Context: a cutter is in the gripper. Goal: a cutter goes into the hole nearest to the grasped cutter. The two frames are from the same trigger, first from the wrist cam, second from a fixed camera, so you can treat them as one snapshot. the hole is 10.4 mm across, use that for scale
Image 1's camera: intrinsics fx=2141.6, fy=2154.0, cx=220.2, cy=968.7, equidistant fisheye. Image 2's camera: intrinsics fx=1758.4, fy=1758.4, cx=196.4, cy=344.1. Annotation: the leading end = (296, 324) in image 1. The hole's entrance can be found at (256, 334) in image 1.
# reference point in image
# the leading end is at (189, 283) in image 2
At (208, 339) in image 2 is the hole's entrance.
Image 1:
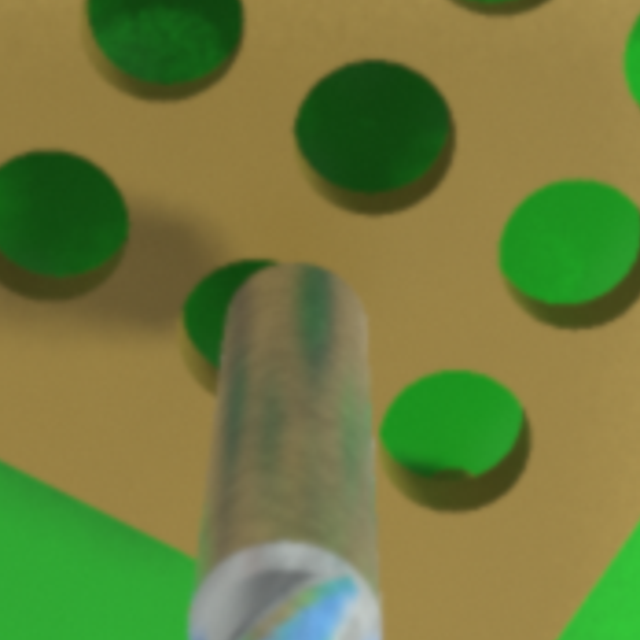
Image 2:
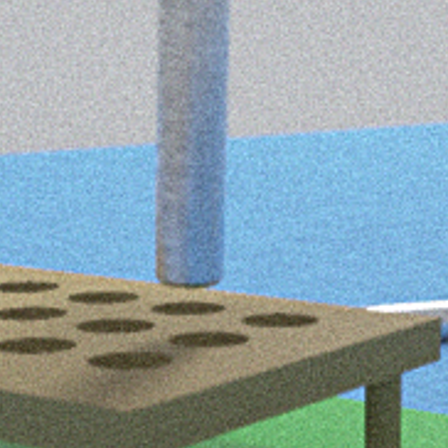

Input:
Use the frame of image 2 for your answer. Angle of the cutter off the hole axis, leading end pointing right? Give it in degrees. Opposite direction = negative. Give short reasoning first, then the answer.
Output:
Leading end at (189, 283)
30 mm back along its center line: (193, 42)
If it were straight, that would be at (186, 41)
The difference has a component of 6.7 px right
At about 8.17 px/mm, that's 6.7 / 8.17 = 0.8 mm
Its back end leans asin(0.8 / 30) = 2° that way, so its leading end points left
Answer: -2
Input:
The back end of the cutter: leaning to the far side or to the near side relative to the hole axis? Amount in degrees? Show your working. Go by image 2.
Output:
If it were straight, the cutter would be seen about 80° from end-on
It's seen about 79° from end-on
Its back end leans 80 - 79 = 1° to the near side, so its leading end points to the far side
Answer: 1° to the near side
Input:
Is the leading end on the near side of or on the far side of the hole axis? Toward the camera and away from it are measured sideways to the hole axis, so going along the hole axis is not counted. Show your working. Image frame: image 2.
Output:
Image 2: leading end at (189, 283), hole at (208, 339)
Image 1: leading end at (296, 324), hole at (256, 334)
Let g be the gap along the axis, d the offset away from image 2's camera, and s the offset to the right in image 2
s ≈ -2.4 mm
In image 2 it looks 7.1 mm out along the axis: 0.98 g + 0.2 d = 7.1
In image 1 it looks 2.5 mm across the axis (right is positive): 0.99 d + 0.17 s = 2.5
Solving: g = 6.6 mm, d = 2.9 mm
Answer: far side
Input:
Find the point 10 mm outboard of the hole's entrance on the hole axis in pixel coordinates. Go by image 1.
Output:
(255, 383)
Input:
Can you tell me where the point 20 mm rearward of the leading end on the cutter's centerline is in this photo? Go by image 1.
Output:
(291, 447)
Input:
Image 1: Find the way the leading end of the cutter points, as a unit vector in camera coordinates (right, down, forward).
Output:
[0.04, -0.60, 0.80]
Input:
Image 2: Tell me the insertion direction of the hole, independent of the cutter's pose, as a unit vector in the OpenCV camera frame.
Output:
[0.01, 0.98, 0.20]
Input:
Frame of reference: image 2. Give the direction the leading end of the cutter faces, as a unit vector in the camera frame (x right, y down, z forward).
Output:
[-0.02, 0.97, 0.23]
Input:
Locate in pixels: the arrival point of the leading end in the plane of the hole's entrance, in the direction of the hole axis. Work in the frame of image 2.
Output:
(189, 334)
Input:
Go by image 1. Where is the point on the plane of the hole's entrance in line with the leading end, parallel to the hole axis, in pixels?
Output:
(295, 293)
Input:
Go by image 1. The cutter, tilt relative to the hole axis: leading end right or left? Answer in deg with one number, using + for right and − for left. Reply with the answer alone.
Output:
+1
